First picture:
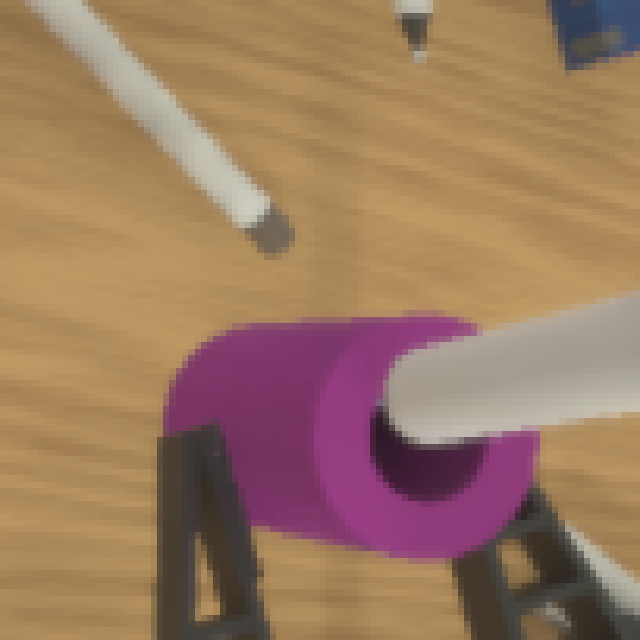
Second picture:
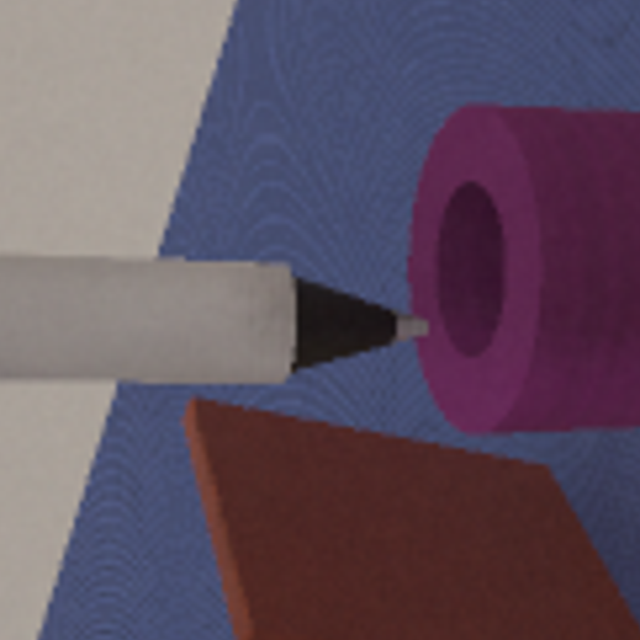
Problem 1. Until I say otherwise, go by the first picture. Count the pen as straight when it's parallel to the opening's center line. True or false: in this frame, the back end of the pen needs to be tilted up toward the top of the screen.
False
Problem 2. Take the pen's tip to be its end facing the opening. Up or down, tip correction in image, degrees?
Up 5.3°
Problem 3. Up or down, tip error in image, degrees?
Down 5.3°
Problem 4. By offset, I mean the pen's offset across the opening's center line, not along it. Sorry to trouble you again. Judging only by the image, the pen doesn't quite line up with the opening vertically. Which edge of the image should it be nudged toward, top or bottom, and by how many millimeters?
Bottom, 3.0 mm
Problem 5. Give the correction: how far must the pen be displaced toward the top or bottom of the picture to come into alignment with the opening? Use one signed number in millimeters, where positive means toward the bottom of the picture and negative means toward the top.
+3.0 mm
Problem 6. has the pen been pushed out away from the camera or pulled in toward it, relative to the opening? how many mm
pulled in toward the camera, 5.9 mm
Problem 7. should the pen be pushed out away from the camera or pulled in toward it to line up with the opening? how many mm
pushed out away from the camera, 5.9 mm
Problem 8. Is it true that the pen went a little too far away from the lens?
No
